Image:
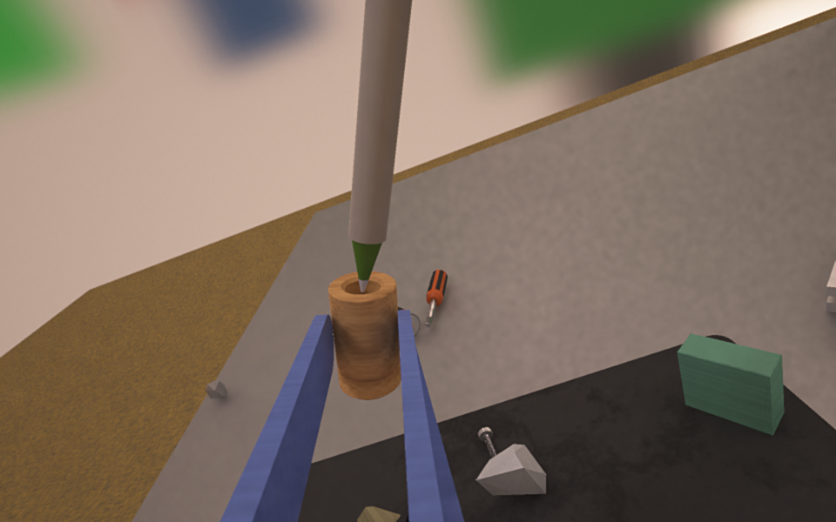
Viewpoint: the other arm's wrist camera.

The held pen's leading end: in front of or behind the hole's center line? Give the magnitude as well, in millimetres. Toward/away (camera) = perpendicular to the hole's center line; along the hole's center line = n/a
7.3 mm in front

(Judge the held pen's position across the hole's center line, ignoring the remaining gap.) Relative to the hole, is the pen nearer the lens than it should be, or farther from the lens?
Nearer
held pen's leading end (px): [362, 291]
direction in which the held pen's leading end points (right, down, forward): [-0.13, 0.91, 0.39]
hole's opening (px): [362, 284]
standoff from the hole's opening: 1.4 mm

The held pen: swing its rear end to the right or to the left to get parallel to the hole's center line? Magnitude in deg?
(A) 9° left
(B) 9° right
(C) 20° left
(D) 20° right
A

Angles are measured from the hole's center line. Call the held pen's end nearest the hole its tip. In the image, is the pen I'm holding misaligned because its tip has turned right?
No
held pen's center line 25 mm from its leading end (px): [369, 210]
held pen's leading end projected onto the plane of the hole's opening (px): [362, 295]
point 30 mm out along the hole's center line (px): [354, 190]
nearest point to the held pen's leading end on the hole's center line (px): [362, 280]
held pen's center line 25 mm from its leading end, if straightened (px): [355, 209]
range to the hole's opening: 14.2 cm
